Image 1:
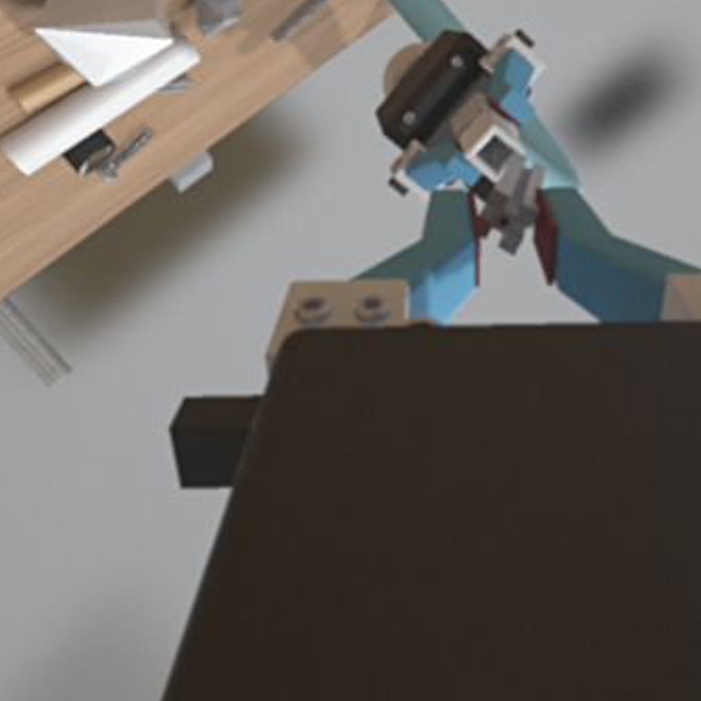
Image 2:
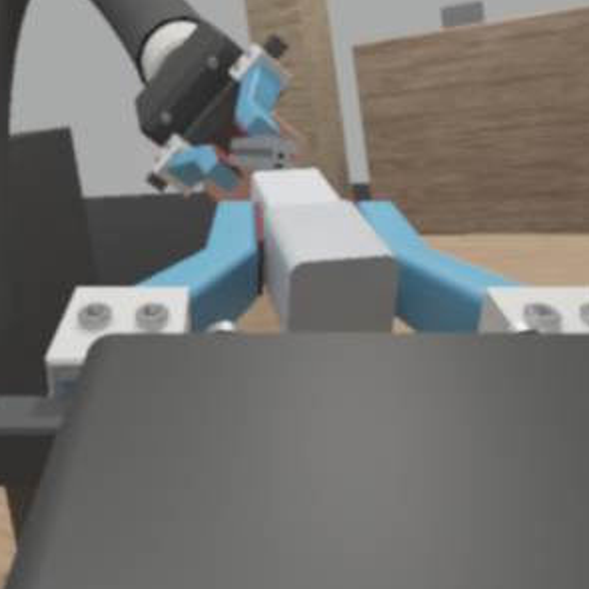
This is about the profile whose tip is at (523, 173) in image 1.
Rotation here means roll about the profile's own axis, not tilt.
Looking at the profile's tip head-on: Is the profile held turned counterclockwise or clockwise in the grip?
counterclockwise
